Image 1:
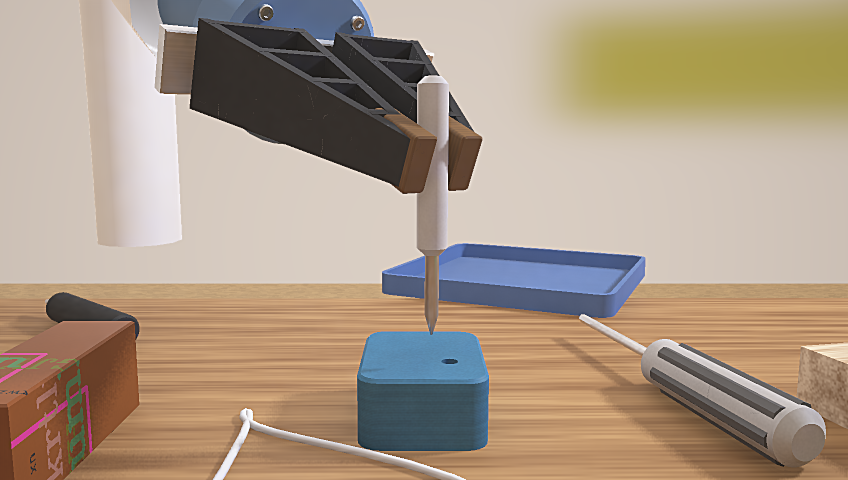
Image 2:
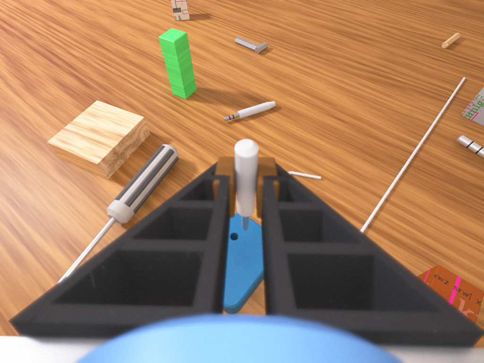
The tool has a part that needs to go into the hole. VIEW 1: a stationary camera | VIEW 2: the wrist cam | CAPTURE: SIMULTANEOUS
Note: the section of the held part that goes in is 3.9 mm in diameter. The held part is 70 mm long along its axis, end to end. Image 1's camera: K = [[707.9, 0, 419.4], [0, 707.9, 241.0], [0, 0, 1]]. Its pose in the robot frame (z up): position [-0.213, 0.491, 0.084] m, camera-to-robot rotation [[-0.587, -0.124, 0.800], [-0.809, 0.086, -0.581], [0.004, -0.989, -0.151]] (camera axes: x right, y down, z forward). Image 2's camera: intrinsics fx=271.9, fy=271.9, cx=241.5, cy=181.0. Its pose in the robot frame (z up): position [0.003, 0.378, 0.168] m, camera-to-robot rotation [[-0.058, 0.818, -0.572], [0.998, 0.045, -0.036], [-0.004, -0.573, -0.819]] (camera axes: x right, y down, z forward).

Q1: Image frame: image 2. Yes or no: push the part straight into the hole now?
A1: No. Shift the part 0.0065 m left and 0.0006 m to the far side. Then push it straight in.
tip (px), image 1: x=431, y=334
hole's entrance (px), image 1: x=449, y=361
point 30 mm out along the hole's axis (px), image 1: x=450, y=257
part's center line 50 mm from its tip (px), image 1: x=432, y=153
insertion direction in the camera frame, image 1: [0.00, 0.99, 0.15]
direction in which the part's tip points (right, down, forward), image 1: [0.00, 0.99, 0.15]
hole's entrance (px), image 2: x=234, y=236
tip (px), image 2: x=245, y=230
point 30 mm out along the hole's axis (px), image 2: x=232, y=211
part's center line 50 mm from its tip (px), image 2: x=246, y=178
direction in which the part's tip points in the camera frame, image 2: [0.00, 0.57, 0.82]
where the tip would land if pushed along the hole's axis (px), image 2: x=245, y=237
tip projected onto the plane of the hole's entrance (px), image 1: x=431, y=365
